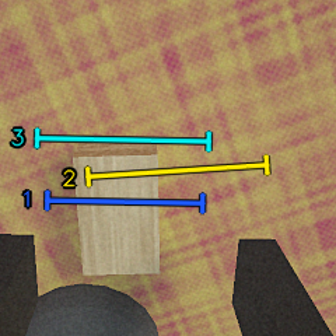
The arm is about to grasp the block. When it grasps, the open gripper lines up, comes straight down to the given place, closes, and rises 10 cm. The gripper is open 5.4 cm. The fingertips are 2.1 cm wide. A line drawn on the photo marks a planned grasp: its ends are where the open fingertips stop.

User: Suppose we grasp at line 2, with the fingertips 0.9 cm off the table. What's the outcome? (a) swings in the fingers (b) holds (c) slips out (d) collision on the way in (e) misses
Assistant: d
